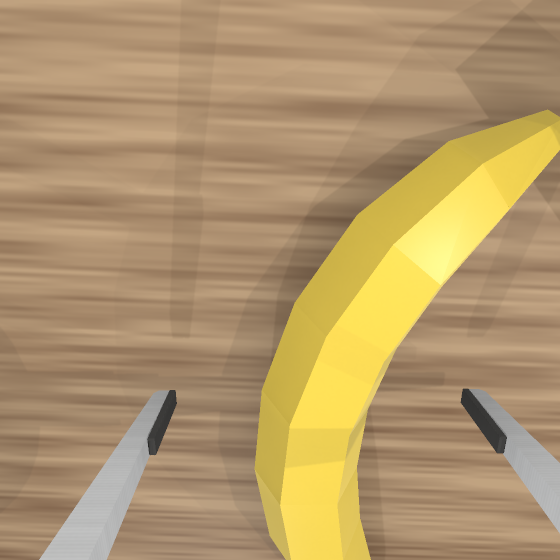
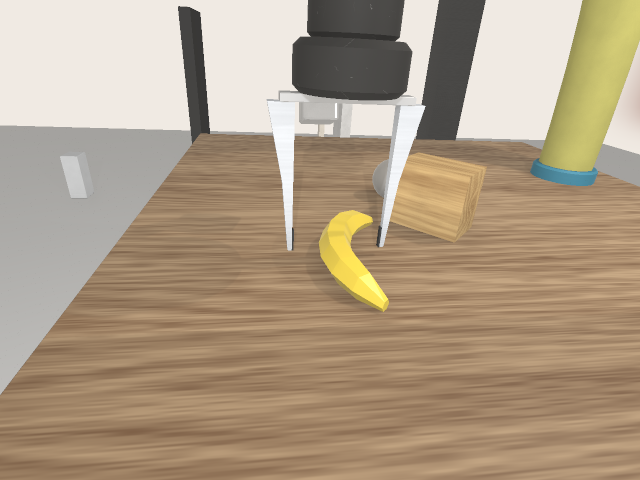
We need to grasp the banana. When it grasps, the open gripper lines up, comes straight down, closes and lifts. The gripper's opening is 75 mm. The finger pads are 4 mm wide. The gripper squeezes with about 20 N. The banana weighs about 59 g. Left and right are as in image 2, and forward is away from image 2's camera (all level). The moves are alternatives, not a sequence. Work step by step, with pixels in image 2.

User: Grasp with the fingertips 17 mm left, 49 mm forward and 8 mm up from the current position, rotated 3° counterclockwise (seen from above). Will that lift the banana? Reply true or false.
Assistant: Open fingertips: [278, 218] and [353, 214]
Their height above the table: 17 mm
Way in: a finger hits the banana at [354, 212].
Answer: false

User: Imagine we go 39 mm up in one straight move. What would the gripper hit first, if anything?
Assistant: Path of the gripper's tip: [335, 247] to [339, 206]
Height above the table: 8 mm to 48 mm
Nothing is in the way.
Answer: Nothing

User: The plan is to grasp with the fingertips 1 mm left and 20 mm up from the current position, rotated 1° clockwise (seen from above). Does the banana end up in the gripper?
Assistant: Open fingertips: [292, 228] and [378, 226]
Their height above the table: 28 mm
Way in: clear.
Between the pads: nothing. They close 4 mm short of it.
Answer: No.

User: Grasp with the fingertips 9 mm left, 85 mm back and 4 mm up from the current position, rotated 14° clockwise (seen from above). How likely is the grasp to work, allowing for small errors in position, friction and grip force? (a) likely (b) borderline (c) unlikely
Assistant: Open fingertips: [271, 298] and [383, 307]
Their height above the table: 12 mm
Way in: clear.
Between the pads: nothing. They close 13 mm to the side of it.
Answer: c
